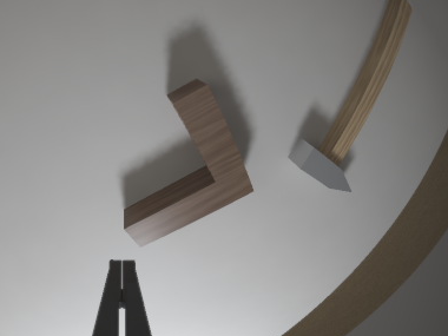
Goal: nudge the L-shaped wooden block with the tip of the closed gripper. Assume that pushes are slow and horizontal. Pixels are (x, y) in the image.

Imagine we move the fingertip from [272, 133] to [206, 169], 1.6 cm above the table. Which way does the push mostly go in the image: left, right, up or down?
left

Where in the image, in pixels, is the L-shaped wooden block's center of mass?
[194, 175]

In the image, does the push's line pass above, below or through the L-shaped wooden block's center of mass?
Through it

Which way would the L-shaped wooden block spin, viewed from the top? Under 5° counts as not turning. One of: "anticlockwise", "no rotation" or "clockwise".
no rotation
